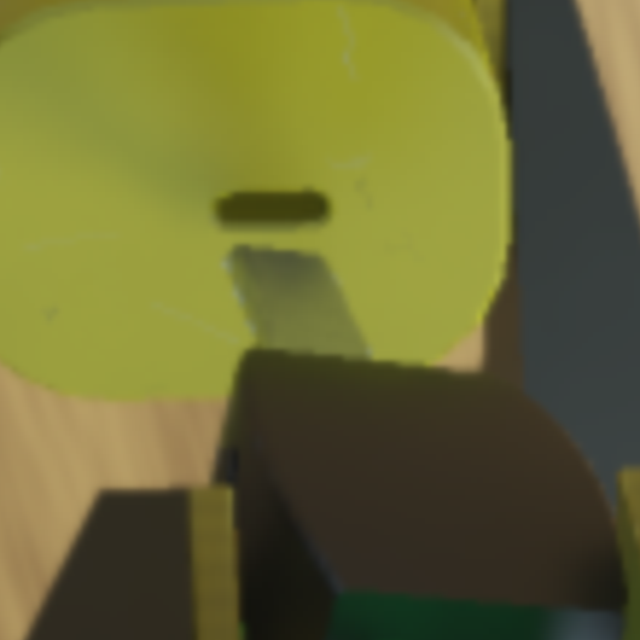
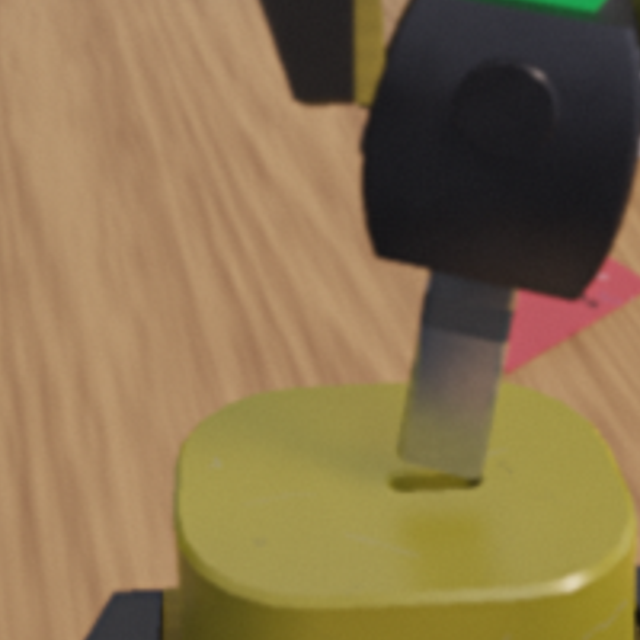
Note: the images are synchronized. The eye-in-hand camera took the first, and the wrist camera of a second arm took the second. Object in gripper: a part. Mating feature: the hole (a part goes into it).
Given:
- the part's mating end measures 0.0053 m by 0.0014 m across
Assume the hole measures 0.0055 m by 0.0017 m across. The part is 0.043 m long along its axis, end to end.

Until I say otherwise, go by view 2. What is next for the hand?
Swing the part's back end 10° left, pivoting on its tip. Roll it 15° counterclockwise, as seen from its back end. Move the part 1 mm away from the camera. Then push it straight in.
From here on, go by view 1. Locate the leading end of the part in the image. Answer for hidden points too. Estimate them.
[276, 262]
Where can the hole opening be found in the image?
[271, 210]
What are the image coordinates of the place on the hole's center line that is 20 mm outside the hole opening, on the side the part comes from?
[297, 464]
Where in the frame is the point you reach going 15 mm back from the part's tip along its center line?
[357, 448]
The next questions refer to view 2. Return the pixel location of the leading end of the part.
[438, 464]
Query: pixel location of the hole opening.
[434, 479]
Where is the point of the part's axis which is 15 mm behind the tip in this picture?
[480, 238]
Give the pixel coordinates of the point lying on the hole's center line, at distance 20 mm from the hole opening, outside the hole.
[429, 180]
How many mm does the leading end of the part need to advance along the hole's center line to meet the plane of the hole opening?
2 mm
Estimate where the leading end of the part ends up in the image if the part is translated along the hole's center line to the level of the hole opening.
[439, 494]
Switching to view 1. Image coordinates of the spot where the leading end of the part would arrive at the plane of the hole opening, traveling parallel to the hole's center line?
[273, 238]
